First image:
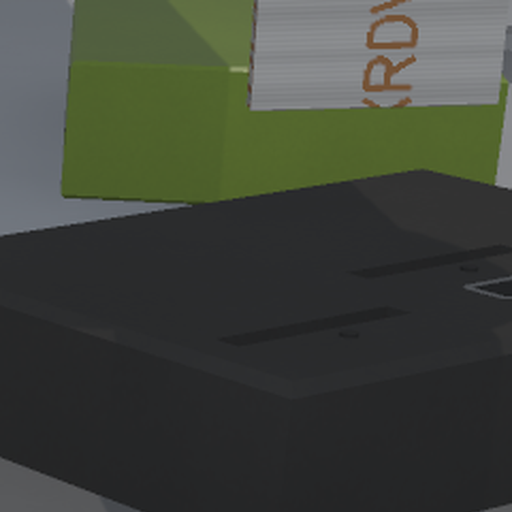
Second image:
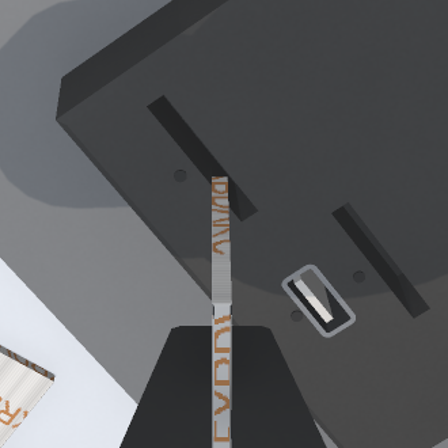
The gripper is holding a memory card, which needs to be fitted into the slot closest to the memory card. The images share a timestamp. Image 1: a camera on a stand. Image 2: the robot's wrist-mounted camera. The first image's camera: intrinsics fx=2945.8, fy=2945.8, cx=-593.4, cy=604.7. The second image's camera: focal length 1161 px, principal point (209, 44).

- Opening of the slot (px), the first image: (314, 325)
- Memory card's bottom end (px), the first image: (371, 105)
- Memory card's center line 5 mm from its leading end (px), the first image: (375, 56)
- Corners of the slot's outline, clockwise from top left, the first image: (214, 339), (387, 306), (412, 313), (238, 346)
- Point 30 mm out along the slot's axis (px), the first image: (348, 30)
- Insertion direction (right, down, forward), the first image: [0.00, 0.94, 0.35]
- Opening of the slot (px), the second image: (203, 159)
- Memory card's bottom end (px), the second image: (219, 255)
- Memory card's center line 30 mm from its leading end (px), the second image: (221, 387)
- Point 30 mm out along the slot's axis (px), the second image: (216, 265)
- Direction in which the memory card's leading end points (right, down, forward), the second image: [0.00, -0.33, 0.95]
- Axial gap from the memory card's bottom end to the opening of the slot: 22.4 mm
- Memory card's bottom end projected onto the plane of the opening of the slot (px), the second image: (209, 178)
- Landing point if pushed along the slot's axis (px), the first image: (345, 324)
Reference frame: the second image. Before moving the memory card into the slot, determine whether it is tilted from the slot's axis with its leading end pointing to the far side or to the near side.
Far side
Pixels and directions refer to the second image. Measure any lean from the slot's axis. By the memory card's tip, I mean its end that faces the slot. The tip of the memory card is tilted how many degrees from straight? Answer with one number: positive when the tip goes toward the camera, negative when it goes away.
-3°
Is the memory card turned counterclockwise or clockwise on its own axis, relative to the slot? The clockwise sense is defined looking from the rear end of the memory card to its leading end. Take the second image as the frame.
Clockwise
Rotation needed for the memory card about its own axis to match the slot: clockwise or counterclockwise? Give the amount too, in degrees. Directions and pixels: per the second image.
Counterclockwise, 36°
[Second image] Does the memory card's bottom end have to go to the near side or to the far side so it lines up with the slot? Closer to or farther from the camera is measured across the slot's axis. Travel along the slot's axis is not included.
Near side
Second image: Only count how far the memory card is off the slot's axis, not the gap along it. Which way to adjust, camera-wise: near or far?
Near.
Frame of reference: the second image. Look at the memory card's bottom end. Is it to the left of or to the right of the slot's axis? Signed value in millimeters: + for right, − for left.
0.5
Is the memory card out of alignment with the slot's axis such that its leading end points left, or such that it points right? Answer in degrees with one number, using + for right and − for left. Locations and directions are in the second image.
3
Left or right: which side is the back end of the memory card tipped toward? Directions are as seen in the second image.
Left
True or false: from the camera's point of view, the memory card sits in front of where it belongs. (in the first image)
False
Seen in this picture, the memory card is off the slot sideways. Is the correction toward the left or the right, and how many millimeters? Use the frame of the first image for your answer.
Toward the left, 2.9 mm
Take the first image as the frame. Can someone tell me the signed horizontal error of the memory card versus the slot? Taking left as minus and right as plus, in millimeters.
+2.9 mm
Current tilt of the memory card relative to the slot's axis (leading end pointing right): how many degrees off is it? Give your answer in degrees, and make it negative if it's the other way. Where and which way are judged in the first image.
2
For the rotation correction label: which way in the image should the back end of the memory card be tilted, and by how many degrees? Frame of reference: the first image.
Right, 2°
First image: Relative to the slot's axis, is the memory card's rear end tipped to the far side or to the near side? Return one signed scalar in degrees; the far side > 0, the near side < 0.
-4
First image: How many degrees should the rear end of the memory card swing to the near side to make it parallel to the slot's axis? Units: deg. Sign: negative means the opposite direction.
-4
